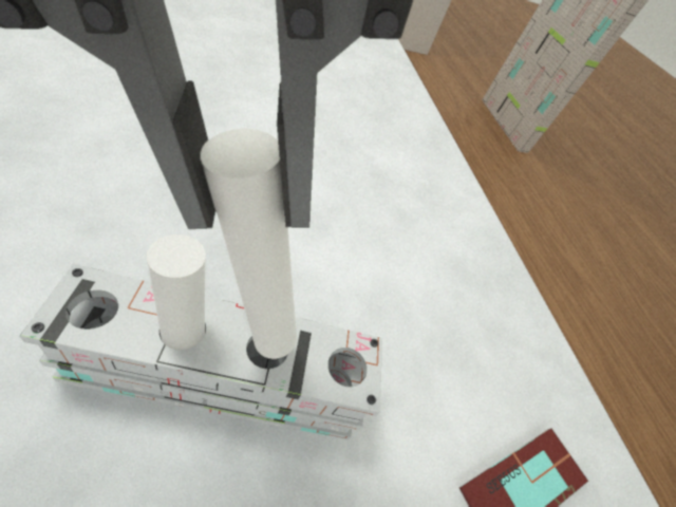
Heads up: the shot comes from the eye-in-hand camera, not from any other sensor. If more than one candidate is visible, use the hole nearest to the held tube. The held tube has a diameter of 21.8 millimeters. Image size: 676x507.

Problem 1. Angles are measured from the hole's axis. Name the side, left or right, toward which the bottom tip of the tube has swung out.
right
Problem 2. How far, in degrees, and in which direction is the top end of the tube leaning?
12.2° to the left
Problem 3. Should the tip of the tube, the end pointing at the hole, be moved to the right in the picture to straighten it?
No
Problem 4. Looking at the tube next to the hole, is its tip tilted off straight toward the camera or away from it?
Its tip is tilted off away from the camera.
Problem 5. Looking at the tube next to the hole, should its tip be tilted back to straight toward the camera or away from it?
Its tip should be tilted back toward the camera.
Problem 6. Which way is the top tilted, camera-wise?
Toward the camera.
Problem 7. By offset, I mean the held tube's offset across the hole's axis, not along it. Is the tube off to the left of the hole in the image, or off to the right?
It's off to the right.
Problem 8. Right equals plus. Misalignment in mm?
3 mm
